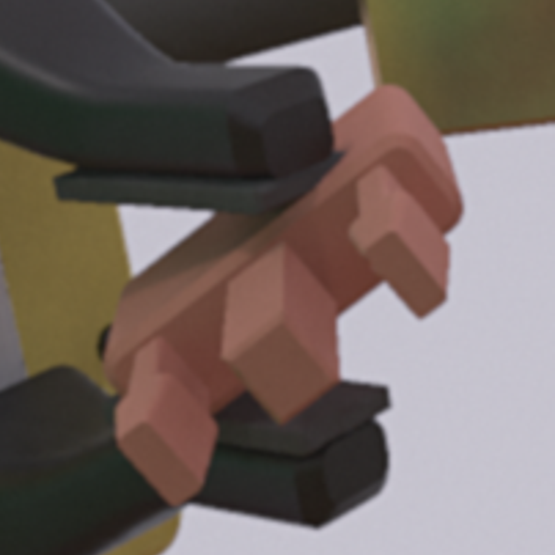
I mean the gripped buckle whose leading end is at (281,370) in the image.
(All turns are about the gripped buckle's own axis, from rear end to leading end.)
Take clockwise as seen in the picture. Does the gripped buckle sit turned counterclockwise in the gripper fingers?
yes
